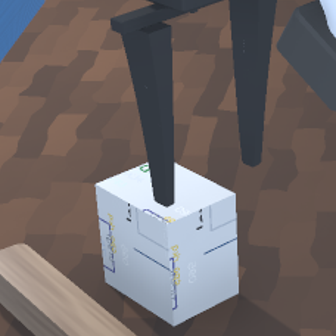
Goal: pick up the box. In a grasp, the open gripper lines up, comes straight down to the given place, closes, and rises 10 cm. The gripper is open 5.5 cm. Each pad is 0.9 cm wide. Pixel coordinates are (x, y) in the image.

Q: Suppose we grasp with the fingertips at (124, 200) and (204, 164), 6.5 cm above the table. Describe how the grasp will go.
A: The fingers miss it, and close on air.
